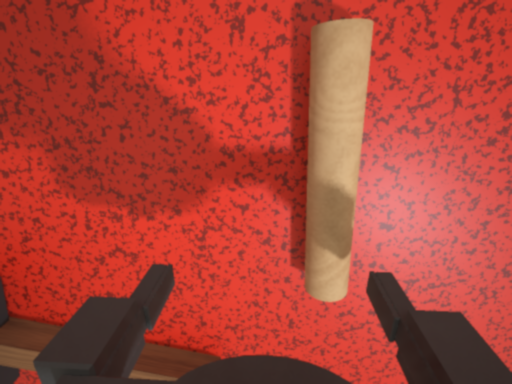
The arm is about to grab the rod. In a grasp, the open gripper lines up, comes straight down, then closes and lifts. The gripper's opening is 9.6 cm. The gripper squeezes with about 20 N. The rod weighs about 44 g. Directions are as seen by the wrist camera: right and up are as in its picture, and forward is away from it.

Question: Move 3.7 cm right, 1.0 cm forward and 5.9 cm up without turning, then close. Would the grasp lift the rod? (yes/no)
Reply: yes

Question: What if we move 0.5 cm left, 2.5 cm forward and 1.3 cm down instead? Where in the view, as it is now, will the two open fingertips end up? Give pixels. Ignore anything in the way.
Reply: [179, 282] and [341, 288]
